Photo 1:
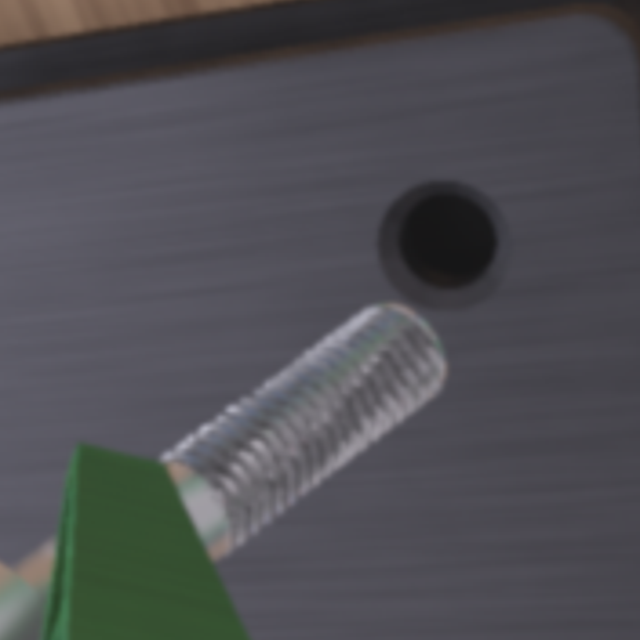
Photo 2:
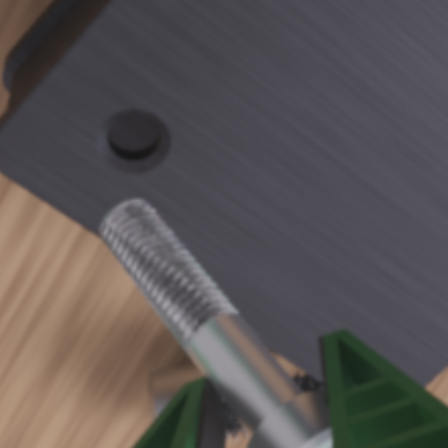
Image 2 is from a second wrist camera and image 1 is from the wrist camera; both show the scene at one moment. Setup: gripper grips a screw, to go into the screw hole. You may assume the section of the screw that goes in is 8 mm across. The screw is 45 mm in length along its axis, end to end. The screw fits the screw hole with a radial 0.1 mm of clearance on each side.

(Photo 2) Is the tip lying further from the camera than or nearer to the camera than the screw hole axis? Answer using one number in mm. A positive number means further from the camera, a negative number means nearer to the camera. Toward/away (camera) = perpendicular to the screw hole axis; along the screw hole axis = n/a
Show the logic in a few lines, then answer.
Photo 2: tip at [125, 221], screw hole at [134, 142]
Photo 1: tip at [404, 349], screw hole at [444, 246]
Let g be the gap along the axis, d the offset away from photo 2's camera, and s the offset to the right in photo 2
s ≈ -1.5 mm
In photo 2 it looks 10.5 mm out along the axis: 0.47 g + 0.88 d + 0.01 s = 10.5
In photo 1 it looks 1.8 mm across the axis (right is positive): -0.99 d - 0.15 s = 1.8
Solving: g = 25.4 mm, d = -1.6 mm
Answer: -1.6
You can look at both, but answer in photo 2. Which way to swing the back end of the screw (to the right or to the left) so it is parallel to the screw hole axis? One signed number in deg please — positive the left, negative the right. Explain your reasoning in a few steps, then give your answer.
Tip at [125, 221]
30 mm back along its center line: [247, 377]
If it were straight, that would be at [127, 365]
The difference has a component of 122.2 px to the right
At about 8.82 px/mm, that's 122.2 / 8.82 = 13.9 mm
Its back end leans asin(13.9 / 30) = 28° that way, so its tip points to the left
Answer: 28
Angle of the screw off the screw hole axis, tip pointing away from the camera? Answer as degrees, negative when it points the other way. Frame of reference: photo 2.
-13
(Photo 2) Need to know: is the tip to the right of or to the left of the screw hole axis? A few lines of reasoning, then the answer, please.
Tip at [125, 221], screw hole at [134, 142]
Gap along the axis ≈ 25.3 mm
Pushed straight in, it lands at [123, 133]
Its miss has a component of 10.2 px to the left
Scale that way ≈ 6.61 px/mm
Offset = 10.2 / 6.61 = 1.5 mm
Answer: left
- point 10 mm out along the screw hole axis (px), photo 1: [418, 284]
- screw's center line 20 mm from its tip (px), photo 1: [217, 488]
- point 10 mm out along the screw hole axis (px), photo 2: [135, 174]
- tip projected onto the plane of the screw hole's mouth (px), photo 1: [470, 246]
